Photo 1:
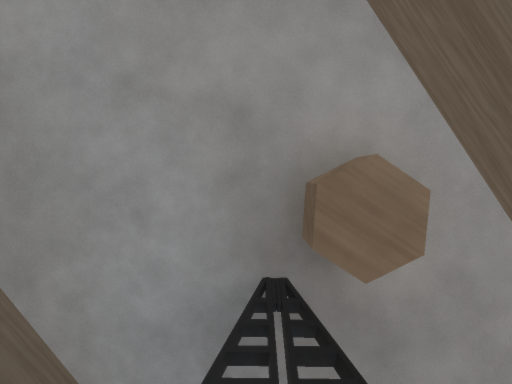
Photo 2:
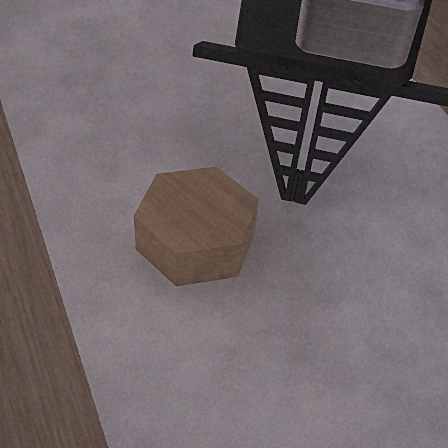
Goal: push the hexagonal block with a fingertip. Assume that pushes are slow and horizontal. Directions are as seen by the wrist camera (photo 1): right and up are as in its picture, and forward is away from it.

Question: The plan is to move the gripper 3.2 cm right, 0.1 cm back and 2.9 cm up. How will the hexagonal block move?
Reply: It slides along with almost no turn.

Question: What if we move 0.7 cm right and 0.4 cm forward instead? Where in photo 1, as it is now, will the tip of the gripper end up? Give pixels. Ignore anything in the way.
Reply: (287, 280)

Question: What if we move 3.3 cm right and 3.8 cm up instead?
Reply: (334, 212)
